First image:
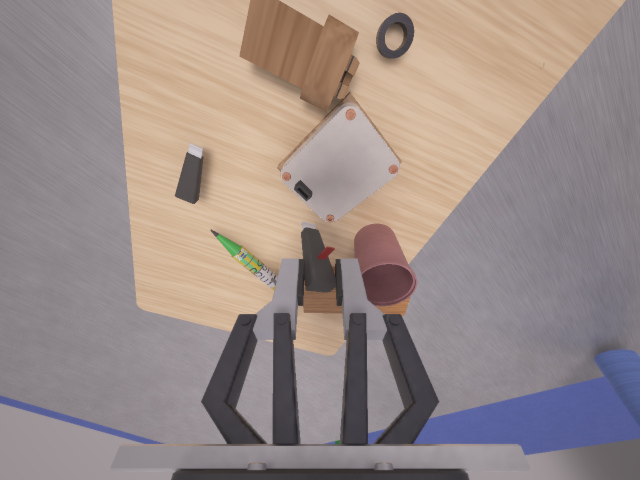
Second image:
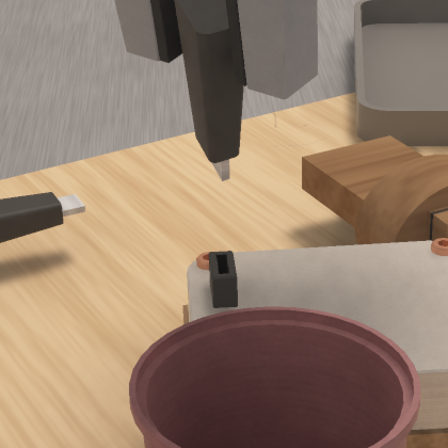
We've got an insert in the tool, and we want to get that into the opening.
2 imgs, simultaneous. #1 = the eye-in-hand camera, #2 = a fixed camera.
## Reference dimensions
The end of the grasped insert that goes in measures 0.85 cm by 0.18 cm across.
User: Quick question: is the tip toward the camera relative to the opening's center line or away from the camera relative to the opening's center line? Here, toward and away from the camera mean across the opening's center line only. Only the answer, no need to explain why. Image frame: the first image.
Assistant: away
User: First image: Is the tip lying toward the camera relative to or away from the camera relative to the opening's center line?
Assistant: away
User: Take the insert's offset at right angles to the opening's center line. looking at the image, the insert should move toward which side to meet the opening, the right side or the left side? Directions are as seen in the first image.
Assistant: the left side
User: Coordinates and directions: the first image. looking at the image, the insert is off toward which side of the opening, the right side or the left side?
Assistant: the right side
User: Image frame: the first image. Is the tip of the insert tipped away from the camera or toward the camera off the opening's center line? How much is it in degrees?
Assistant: 14.2 degrees toward
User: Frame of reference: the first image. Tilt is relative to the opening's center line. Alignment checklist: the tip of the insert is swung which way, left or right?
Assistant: left
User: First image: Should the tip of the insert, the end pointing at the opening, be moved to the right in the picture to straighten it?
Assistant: Yes
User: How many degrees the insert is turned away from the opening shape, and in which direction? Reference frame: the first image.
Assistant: 17.2° counterclockwise
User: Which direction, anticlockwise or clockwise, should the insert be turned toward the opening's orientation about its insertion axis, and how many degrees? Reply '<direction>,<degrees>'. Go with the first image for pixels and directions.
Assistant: clockwise,17.2
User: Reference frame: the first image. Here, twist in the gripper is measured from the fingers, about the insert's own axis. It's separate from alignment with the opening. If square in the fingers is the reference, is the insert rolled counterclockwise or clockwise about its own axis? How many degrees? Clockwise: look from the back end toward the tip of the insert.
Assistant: 30.8 degrees clockwise
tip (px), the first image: (308, 223)
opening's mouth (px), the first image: (302, 193)
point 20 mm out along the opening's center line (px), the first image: (299, 207)
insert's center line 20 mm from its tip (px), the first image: (314, 250)
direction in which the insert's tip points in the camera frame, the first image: [-0.19, -0.79, 0.59]
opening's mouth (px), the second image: (222, 263)
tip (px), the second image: (218, 167)
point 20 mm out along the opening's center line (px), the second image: (219, 182)
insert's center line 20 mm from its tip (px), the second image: (214, 96)
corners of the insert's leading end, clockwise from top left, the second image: (207, 155), (214, 153), (229, 179), (222, 181)
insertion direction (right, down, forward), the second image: [0.05, 0.90, 0.44]
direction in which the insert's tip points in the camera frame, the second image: [0.06, 0.68, 0.74]
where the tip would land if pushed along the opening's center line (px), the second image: (222, 282)
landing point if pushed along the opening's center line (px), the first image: (311, 202)
